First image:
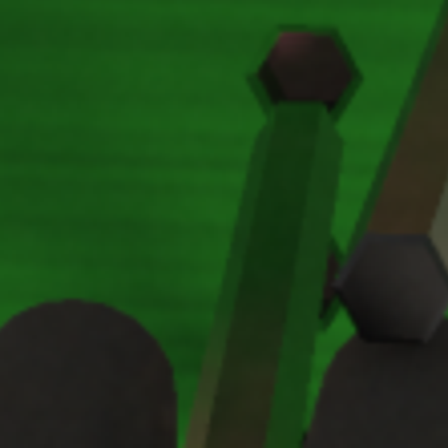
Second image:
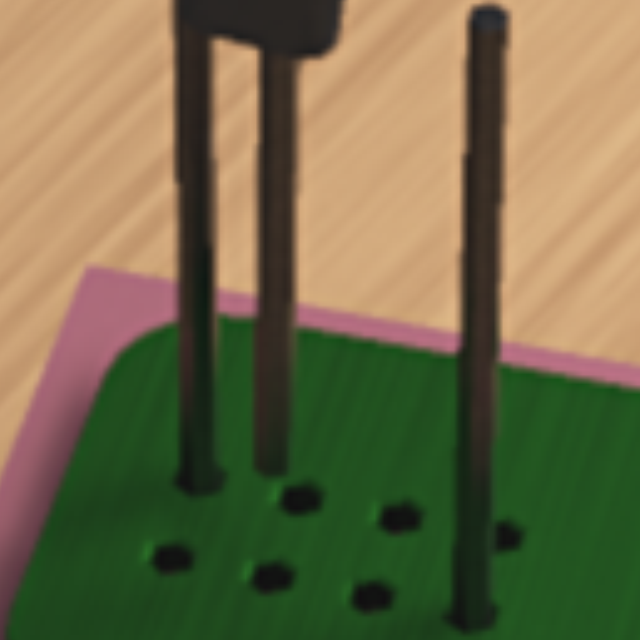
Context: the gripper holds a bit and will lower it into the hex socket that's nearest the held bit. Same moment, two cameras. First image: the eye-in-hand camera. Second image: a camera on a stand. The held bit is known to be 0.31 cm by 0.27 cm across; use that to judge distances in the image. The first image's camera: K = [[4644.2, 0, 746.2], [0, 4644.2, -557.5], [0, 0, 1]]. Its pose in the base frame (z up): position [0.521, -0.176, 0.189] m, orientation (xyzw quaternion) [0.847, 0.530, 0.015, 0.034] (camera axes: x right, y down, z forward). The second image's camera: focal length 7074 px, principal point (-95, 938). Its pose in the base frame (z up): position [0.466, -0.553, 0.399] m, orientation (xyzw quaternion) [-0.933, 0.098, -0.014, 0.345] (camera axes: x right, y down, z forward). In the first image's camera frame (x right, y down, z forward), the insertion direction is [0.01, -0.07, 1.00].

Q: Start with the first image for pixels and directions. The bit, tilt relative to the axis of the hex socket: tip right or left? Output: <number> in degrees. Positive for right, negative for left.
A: -4
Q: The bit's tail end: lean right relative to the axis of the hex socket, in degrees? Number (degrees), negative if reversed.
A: 4
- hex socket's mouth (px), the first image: (303, 77)
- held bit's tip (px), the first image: (299, 139)
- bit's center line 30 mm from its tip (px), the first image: (254, 379)
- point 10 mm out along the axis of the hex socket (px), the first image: (273, 138)
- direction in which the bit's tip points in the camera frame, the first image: [-0.05, -0.07, 1.00]
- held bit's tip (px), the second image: (272, 467)
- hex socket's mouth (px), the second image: (270, 574)
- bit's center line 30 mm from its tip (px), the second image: (278, 144)
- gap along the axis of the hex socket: 10.2 mm
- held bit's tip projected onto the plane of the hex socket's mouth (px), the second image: (273, 565)
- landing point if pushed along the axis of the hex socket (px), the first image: (329, 77)
